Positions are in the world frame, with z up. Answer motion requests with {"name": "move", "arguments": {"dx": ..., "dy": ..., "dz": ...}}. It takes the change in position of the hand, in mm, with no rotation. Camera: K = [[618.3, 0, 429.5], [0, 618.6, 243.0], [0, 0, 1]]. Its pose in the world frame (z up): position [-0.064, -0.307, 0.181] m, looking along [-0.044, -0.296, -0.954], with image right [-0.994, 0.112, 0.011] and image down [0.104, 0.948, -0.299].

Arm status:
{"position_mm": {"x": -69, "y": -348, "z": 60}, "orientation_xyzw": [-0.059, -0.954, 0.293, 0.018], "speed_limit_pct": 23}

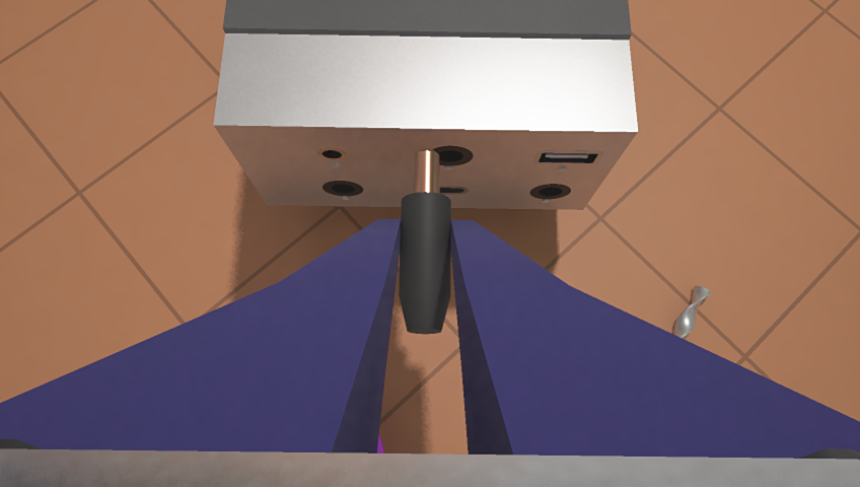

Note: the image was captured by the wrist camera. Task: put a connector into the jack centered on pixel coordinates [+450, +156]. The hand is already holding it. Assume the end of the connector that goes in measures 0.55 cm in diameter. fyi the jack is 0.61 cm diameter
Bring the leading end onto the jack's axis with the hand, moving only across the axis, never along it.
{"name": "move", "arguments": {"dx": -5, "dy": 1, "dz": -8}}
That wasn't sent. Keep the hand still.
{"name": "move", "arguments": {"dx": 0, "dy": 0, "dz": 0}}
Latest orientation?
[-0.059, -0.954, 0.293, 0.018]
